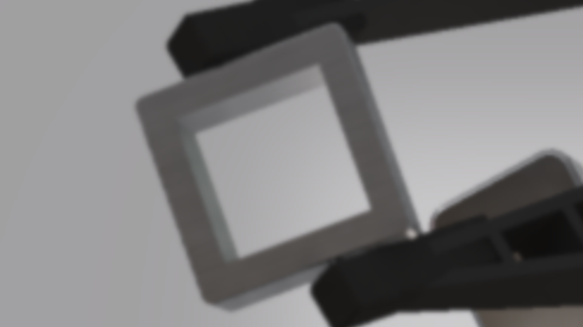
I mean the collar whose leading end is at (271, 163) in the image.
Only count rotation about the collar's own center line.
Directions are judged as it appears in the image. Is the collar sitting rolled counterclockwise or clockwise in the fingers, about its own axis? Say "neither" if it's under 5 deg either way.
clockwise
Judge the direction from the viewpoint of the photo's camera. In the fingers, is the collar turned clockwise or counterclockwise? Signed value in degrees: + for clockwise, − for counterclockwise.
+11
